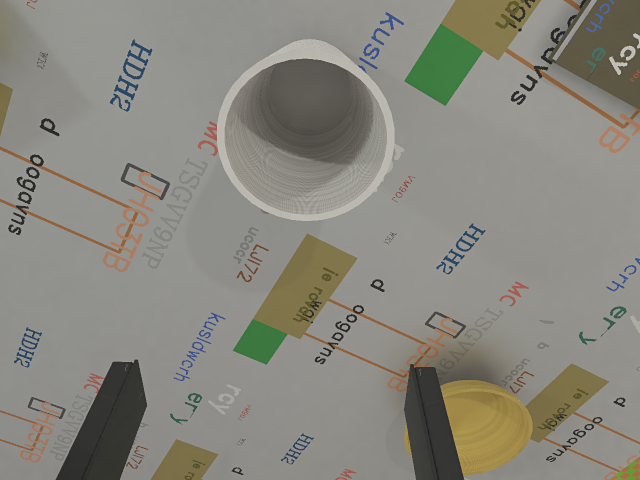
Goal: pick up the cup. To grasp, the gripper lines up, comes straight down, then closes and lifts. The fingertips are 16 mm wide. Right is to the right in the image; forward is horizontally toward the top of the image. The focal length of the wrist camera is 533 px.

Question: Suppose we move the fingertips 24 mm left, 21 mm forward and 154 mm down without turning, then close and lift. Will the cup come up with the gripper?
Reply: Yes.

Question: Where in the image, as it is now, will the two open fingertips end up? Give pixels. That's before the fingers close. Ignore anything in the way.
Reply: (178, 119) and (318, 121)
